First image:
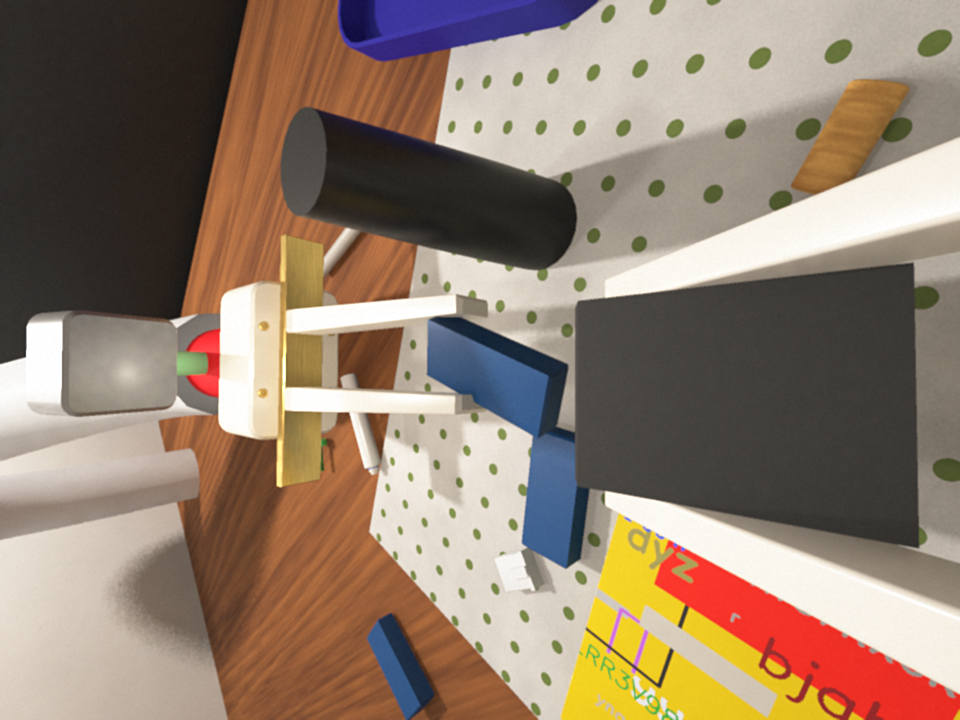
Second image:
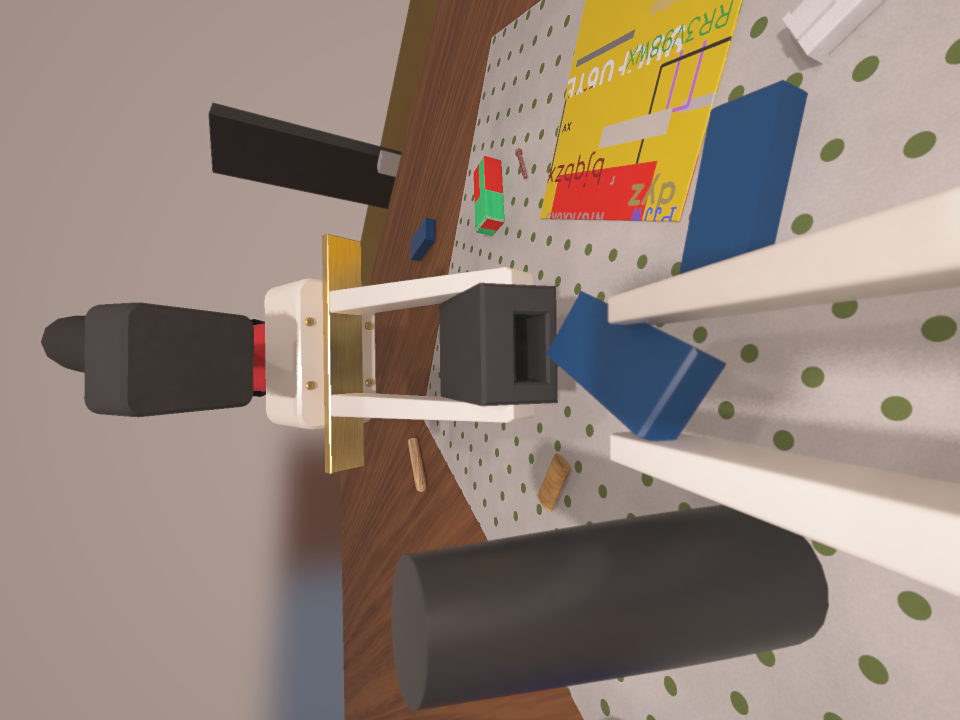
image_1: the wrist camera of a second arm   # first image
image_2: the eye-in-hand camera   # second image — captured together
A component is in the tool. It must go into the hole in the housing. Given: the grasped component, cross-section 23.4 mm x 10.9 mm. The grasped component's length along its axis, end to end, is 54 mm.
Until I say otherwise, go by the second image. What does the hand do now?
Swing the component's rear end 22 degrees up in the image and 6 degrees away from the camera, pivoting on its tip. Twist it 21 degrees counterclockwise, as seen from its rear end. Shift the component 5.1 mm down in the image and 6.8 mm toward the camera. Then slide it straight in.
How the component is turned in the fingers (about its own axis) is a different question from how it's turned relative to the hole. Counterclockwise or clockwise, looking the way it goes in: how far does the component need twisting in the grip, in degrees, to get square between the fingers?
counterclockwise, 22 degrees
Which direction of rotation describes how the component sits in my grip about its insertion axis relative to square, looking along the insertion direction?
Clockwise
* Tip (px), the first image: (555, 403)
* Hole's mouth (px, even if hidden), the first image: (606, 386)
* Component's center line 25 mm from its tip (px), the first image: (494, 372)
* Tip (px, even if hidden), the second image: (574, 328)
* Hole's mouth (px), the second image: (531, 348)
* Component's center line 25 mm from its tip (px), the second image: (614, 355)
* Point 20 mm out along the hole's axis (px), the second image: (559, 345)
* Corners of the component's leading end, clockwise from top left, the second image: (580, 293), (601, 304), (569, 360), (548, 351)
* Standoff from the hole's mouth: 19.7 mm
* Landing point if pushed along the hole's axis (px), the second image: (546, 332)
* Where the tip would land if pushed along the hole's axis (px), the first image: (615, 406)
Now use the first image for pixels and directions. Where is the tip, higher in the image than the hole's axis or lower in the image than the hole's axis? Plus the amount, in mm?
Lower, 5.5 mm
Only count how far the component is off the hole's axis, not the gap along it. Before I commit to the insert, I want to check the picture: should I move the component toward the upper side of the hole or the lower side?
Move it toward the upper side in the picture.
